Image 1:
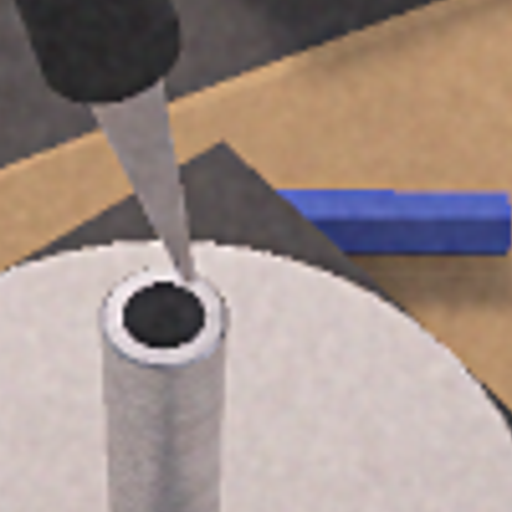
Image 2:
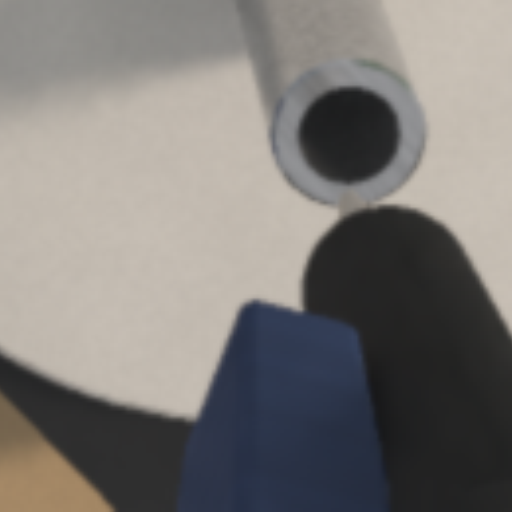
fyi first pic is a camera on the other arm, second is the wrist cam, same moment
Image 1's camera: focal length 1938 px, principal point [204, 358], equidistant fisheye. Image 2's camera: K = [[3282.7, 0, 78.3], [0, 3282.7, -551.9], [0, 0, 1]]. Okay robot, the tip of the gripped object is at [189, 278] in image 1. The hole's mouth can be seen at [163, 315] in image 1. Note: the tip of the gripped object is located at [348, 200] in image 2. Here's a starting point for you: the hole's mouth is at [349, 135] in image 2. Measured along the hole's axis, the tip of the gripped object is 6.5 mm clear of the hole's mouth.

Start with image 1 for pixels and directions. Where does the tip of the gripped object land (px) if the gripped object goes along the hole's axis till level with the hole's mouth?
[188, 323]
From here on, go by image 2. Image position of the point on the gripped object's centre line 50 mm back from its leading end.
[422, 373]
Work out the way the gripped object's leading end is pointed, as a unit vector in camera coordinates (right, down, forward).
[0.00, 0.03, 1.00]
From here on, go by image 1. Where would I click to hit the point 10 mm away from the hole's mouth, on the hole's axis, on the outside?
[163, 245]
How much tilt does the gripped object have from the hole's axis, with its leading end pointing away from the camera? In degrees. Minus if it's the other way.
1
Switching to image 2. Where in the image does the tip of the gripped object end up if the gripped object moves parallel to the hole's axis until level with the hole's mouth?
[338, 164]
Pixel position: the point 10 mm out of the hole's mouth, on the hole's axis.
[365, 189]
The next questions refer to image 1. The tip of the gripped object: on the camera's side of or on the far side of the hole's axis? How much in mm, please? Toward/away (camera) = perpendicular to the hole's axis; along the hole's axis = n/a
Camera's side, 0.9 mm
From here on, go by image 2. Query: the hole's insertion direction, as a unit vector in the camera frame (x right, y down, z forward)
[-0.04, -0.18, 0.98]
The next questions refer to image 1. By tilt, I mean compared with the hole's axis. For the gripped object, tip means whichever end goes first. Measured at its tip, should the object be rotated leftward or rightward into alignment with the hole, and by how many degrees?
Leftward, 12°
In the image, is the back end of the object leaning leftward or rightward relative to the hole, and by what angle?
Leftward, 12°
